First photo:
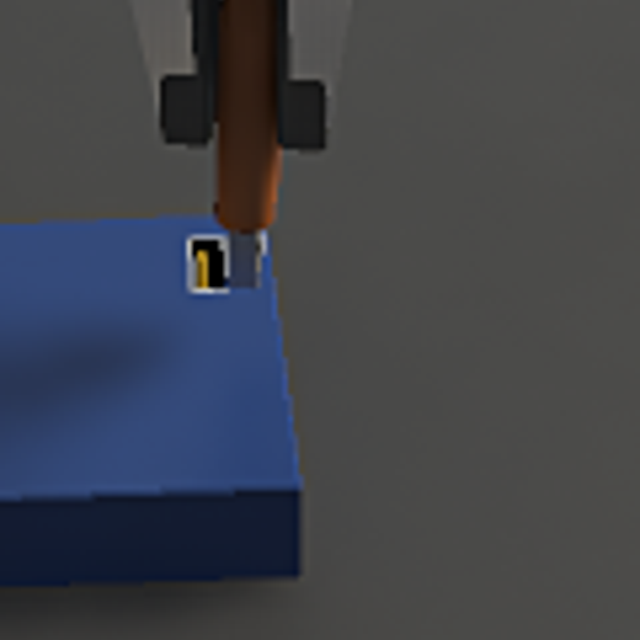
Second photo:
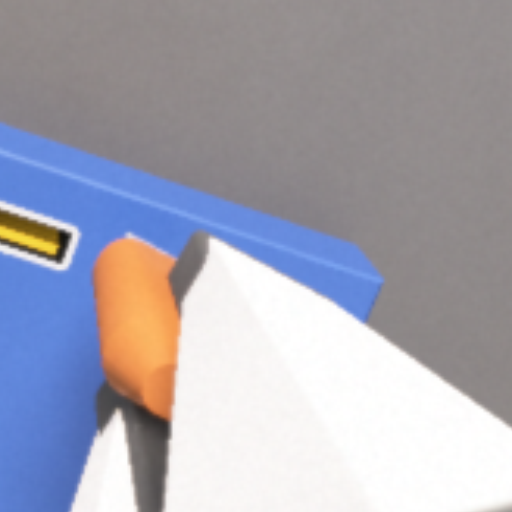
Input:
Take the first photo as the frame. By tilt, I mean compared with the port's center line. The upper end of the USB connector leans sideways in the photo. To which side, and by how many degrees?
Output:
Right, 2°
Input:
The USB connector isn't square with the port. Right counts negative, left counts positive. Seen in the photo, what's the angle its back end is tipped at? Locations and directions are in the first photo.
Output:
-2°
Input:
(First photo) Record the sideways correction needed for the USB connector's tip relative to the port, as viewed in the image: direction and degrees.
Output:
Right, 2°
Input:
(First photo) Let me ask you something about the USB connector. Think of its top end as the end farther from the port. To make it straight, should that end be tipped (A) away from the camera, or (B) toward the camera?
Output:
B
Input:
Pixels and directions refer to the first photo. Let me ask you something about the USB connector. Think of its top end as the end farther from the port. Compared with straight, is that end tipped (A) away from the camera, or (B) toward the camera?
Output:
A
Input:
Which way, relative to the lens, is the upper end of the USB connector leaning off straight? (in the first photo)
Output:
Away from the lens
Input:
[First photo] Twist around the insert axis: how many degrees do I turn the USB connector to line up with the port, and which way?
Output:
10°, counterclockwise
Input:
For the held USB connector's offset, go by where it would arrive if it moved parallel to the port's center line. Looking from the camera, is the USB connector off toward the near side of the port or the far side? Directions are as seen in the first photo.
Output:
Near side
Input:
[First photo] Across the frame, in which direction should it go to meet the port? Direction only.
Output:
left
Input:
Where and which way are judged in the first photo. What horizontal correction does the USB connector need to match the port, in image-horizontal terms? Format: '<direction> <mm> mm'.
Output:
left 5.6 mm
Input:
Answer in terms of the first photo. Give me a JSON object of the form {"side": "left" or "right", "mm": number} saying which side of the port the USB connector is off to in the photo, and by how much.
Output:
{"side": "right", "mm": 5.6}
